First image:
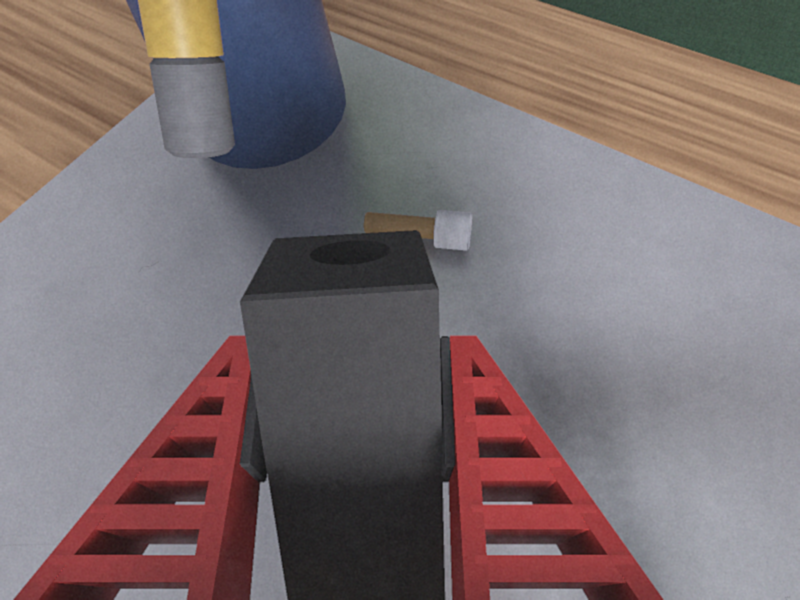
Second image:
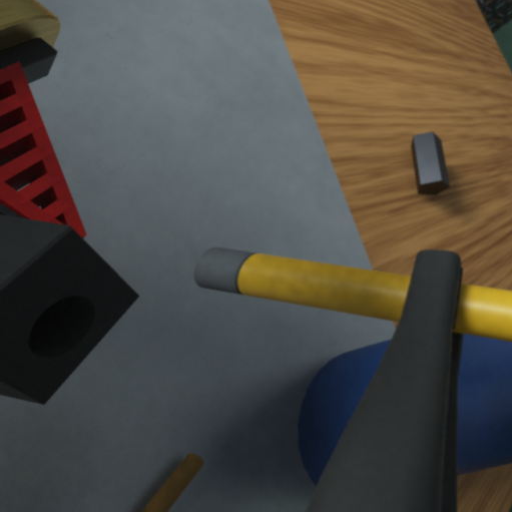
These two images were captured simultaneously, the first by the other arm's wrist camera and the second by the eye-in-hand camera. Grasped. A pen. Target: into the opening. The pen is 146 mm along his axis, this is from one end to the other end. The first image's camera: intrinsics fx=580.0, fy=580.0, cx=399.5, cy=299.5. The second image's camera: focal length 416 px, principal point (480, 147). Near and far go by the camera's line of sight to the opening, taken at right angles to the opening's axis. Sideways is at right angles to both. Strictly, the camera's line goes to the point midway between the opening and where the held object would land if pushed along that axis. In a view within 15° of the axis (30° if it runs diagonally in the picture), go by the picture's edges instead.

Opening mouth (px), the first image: (350, 251)
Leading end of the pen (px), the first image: (201, 152)
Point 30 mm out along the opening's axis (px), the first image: (334, 54)
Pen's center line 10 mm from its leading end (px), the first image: (191, 87)
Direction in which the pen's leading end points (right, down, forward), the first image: [0.00, 0.90, 0.44]
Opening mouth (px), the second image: (64, 326)
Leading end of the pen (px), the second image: (208, 266)
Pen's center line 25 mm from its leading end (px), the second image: (287, 279)
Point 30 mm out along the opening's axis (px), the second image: (180, 348)
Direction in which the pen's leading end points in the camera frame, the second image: [-0.97, -0.07, 0.21]
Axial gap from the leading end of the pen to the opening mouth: 1.64 cm
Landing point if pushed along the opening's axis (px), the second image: (156, 258)
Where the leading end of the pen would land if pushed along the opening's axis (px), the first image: (217, 248)
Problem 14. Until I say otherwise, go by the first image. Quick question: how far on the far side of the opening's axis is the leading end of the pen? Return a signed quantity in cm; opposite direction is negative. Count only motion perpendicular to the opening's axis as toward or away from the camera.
1.04
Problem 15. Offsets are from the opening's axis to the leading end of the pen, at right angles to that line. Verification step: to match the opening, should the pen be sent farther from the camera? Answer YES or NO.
NO
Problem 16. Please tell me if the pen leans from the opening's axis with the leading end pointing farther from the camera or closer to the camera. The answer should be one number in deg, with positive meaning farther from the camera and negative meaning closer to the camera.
4
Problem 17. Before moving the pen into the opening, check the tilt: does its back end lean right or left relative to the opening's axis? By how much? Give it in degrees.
1° right
